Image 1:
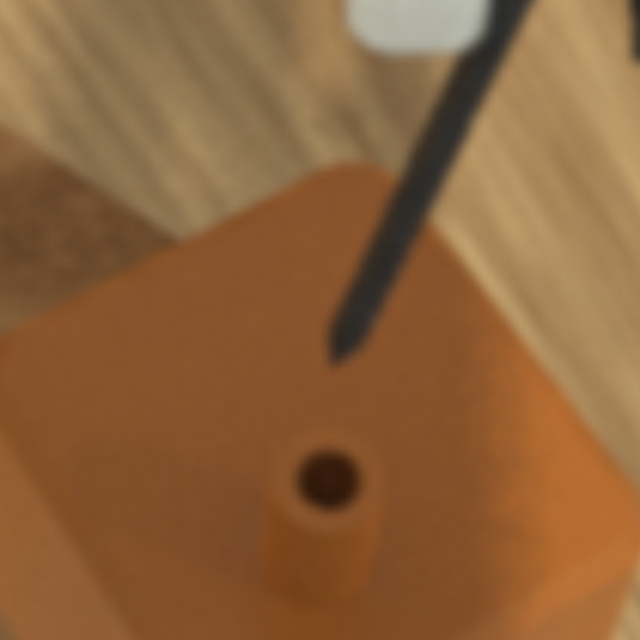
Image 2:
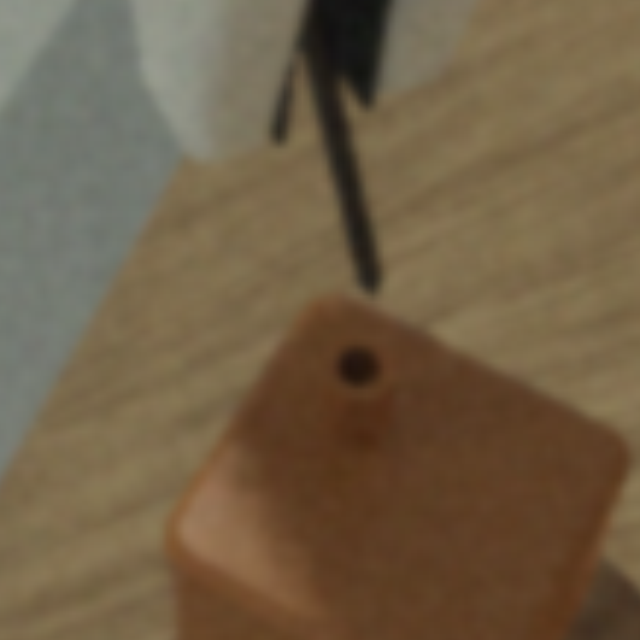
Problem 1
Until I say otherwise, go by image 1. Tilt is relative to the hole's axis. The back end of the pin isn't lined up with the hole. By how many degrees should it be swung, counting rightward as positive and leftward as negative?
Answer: -8°
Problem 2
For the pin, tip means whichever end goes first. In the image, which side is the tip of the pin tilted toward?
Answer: Left
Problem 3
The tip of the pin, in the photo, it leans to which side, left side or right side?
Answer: left
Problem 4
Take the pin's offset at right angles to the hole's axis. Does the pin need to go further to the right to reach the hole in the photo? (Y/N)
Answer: Y
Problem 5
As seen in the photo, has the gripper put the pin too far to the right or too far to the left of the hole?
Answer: It has put it too far to the left.
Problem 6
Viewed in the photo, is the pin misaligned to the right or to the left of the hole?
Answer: Left
